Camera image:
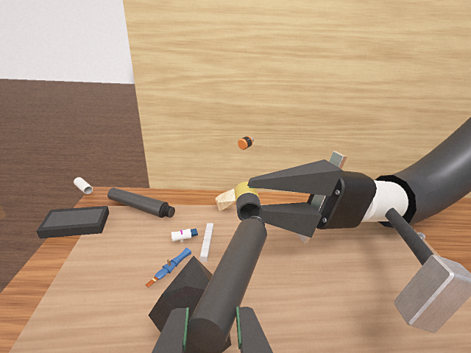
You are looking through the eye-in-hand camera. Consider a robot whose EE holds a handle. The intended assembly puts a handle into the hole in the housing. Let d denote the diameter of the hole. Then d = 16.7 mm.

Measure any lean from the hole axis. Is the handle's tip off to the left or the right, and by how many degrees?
The right, 17°

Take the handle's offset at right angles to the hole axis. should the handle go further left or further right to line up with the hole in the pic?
further left

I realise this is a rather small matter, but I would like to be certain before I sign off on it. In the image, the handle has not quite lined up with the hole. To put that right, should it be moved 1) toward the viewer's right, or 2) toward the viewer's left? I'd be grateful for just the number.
2

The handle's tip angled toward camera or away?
away

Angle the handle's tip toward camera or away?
toward

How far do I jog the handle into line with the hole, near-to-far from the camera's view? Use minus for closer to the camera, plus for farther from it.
-5.1 mm

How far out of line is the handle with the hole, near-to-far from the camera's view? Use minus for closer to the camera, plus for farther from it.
+5.1 mm
